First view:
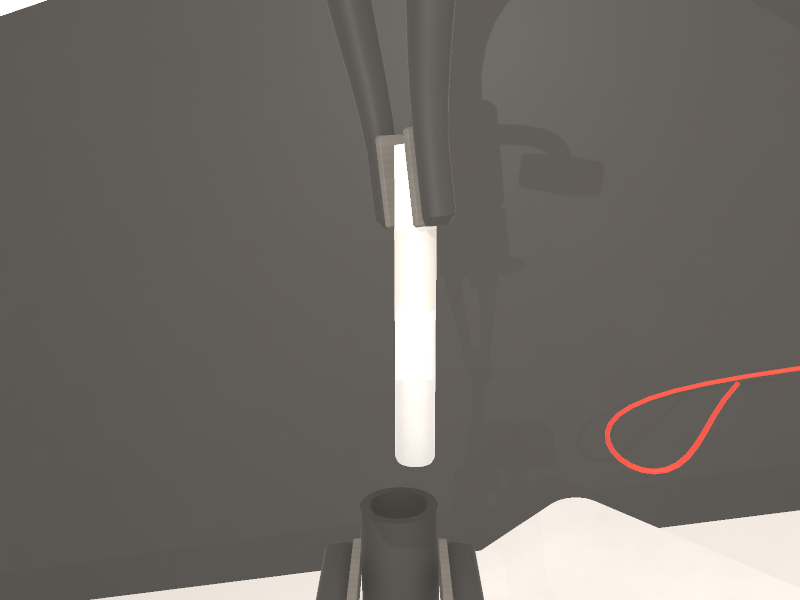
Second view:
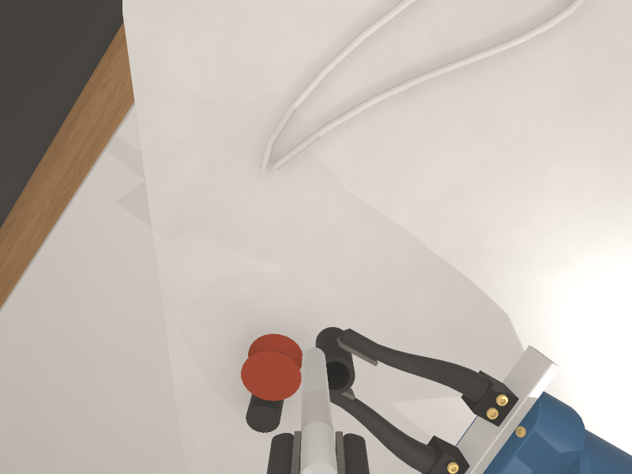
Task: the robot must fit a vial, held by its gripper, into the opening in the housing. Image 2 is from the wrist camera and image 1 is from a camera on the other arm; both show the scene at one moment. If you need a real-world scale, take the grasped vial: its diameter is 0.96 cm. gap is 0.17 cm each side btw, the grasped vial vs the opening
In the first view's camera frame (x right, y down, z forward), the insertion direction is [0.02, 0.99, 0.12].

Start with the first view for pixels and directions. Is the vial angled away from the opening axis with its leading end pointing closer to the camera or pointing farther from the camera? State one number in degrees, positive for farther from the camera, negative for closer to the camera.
2
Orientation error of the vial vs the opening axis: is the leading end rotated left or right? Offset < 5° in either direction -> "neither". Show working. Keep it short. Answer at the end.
Leading end at (414, 459)
50 mm back along its center line: (415, 254)
If it were straight, that would be at (411, 253)
The difference has a component of 3.7 px right
At about 4.3 px/mm, that's 3.7 / 4.3 = 0.9 mm
Its back end leans asin(0.9 / 50) = 1° that way, so its leading end points left
=> neither
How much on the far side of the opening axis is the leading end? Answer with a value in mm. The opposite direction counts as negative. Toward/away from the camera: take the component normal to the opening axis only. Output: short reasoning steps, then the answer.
The first view: leading end at (414, 459), opening at (398, 504)
The second view: leading end at (313, 357), opening at (334, 375)
Let g be the gap along the axis, d the offset away from the first view's camera, and s the offset to the right in the first view
s ≈ 3.9 mm
In the first view it looks 10.2 mm out along the axis: 0.9 g + 0.44 d - 0.01 s = 10.2
In the second view it looks -8.2 mm across the axis (right is positive): -0.8 d + 0.59 s = -8.2
Solving: g = 5.0 mm, d = 13.1 mm
=> 13.1
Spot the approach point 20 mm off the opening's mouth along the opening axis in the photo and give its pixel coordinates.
(397, 417)
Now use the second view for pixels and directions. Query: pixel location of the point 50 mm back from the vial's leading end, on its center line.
(316, 425)
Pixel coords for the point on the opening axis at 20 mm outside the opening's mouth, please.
(336, 399)
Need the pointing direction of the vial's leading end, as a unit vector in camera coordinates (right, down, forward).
[-0.02, -0.16, 0.99]
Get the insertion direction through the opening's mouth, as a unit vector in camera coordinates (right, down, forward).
[0.01, -0.15, 0.99]
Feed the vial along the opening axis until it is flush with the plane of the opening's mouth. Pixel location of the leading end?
(313, 352)
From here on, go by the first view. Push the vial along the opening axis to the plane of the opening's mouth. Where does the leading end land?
(415, 478)
